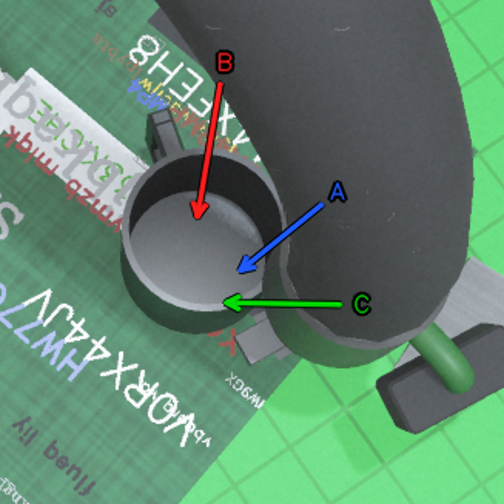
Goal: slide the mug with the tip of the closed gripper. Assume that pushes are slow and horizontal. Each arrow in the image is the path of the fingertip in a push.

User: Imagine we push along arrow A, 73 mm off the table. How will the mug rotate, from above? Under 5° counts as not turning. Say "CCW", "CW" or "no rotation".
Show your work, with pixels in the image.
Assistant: The push goes from (321, 204) to (240, 270).
In the image, it goes mostly left.
The center of mass is at (195, 237). Projected to the push's height, it's at (200, 222).
The push's line passes below the center of mass.
Pushing left, below the center of mass, turns it clockwise.
Answer: CW
